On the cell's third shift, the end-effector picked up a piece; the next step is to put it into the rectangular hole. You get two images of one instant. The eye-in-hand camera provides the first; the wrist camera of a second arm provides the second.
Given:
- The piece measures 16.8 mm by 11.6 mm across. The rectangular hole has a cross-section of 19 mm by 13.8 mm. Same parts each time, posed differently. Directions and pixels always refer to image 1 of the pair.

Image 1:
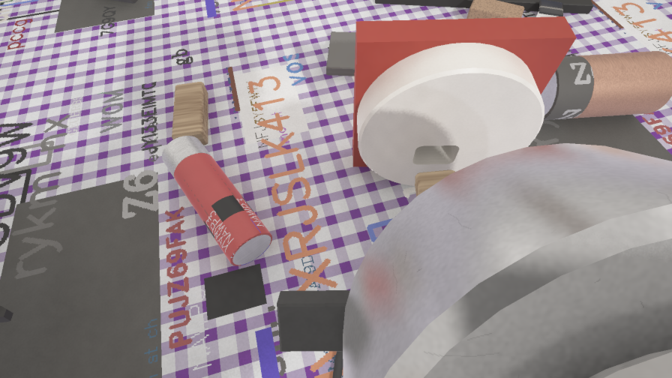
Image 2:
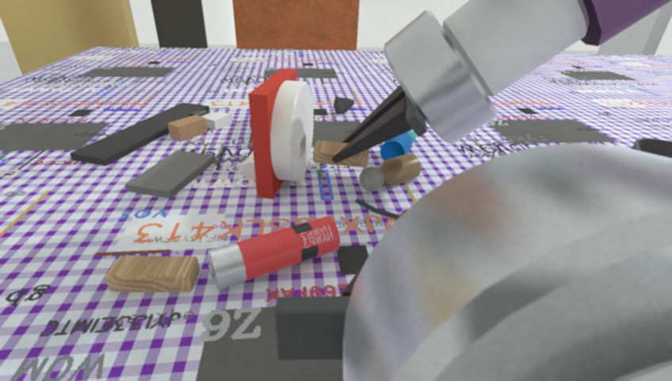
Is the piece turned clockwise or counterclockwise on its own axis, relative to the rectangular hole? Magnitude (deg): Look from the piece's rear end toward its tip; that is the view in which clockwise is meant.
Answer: Counterclockwise, 8 degrees
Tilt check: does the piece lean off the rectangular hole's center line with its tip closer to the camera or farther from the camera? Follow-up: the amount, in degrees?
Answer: 0 degrees
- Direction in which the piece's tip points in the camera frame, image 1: [0.00, -0.85, 0.52]

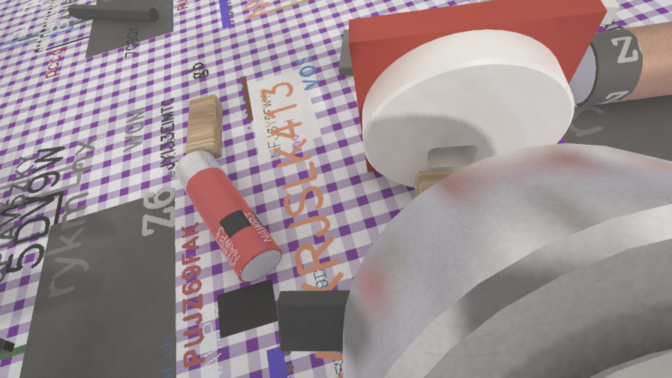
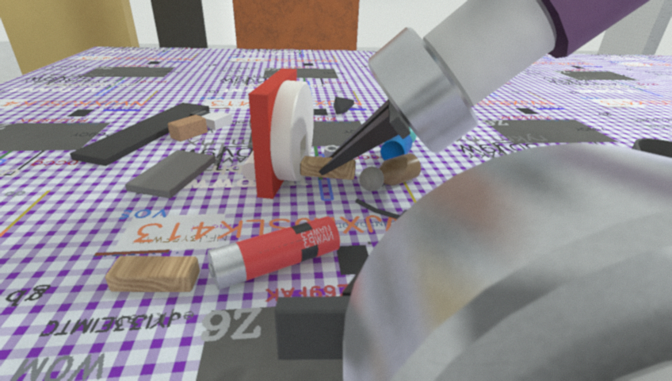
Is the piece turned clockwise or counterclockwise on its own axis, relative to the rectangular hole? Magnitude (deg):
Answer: Clockwise, 6 degrees
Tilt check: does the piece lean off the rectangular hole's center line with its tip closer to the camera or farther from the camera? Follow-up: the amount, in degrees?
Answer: 0 degrees
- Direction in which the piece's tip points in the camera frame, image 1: [0.00, -0.85, 0.52]
